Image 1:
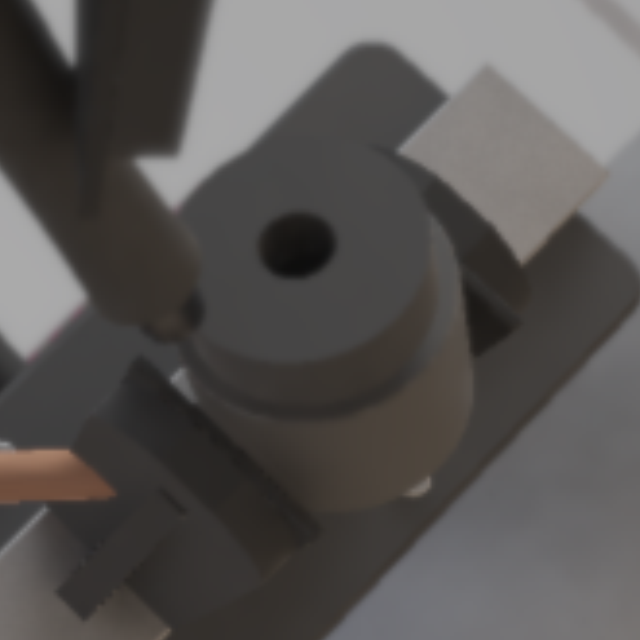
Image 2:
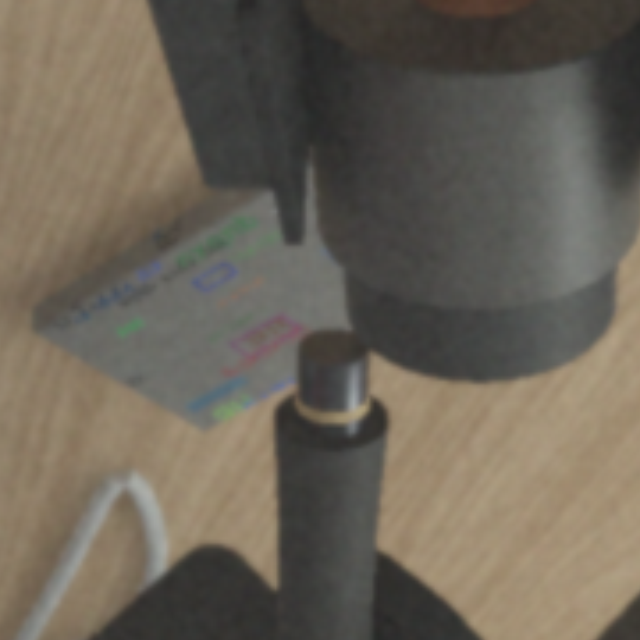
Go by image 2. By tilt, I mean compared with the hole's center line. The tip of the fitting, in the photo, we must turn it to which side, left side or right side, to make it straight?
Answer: left
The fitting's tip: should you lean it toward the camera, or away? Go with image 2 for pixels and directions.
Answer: toward
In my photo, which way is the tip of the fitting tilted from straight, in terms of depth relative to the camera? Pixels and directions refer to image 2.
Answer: Away from the camera
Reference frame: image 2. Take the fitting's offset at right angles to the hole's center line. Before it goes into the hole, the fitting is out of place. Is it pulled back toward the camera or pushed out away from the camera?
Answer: Pulled back
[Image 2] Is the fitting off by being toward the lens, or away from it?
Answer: Toward the lens, 1 mm.
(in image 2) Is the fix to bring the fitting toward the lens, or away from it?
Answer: Away from the lens, 1 mm.
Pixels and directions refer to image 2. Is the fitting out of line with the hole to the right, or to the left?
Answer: left
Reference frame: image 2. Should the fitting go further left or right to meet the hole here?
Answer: right
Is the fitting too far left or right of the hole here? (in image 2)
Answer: left
